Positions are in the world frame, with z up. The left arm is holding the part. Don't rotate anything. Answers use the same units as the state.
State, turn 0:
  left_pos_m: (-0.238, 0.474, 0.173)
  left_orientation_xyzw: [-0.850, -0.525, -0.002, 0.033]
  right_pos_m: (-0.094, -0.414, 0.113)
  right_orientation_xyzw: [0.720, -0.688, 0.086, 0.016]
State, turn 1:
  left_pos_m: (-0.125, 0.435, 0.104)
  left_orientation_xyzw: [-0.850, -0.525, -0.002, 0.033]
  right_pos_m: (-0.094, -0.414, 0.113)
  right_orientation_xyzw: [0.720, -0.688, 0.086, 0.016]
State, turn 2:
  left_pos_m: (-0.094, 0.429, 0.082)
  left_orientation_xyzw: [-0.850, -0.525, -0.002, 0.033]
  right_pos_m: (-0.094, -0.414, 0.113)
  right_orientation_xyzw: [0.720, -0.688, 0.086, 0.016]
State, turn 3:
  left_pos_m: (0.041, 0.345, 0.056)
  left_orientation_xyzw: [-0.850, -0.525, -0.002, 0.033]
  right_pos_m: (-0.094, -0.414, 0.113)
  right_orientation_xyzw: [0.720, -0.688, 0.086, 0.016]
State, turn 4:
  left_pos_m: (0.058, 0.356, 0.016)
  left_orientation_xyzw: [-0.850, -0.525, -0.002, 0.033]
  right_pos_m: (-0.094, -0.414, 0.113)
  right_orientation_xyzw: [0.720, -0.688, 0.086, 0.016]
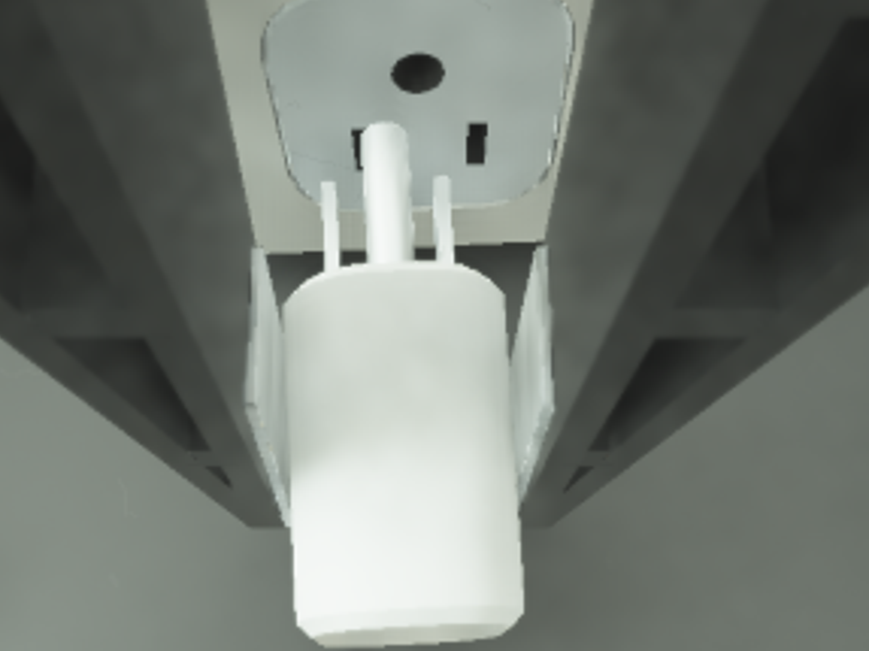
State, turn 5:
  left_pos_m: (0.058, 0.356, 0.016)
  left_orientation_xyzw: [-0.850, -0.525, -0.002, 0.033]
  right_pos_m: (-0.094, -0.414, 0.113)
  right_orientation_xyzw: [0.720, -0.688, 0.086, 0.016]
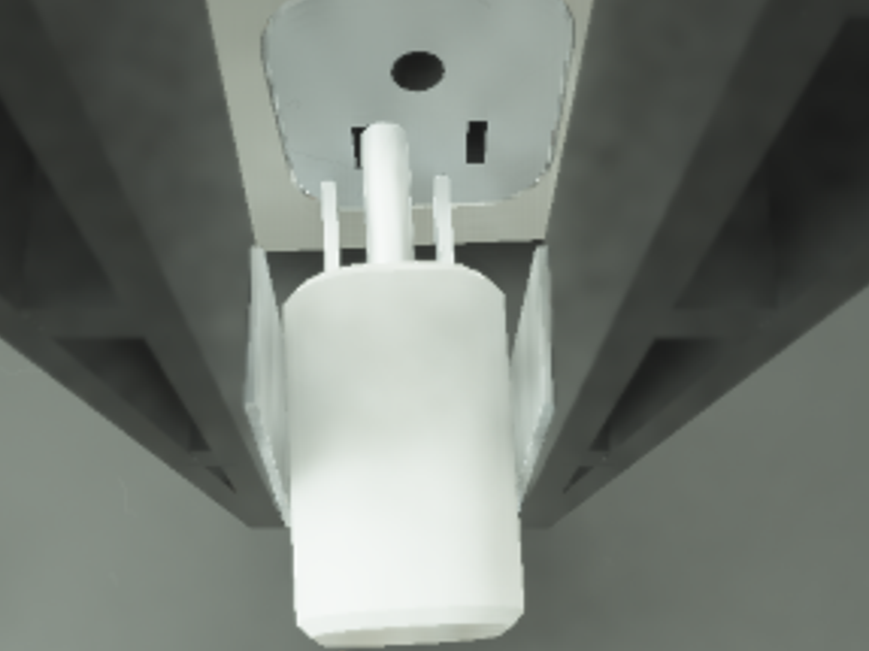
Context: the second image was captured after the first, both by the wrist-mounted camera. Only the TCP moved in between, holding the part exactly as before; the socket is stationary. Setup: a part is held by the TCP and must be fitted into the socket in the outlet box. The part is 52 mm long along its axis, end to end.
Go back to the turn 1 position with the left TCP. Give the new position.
(-0.125, 0.435, 0.104)
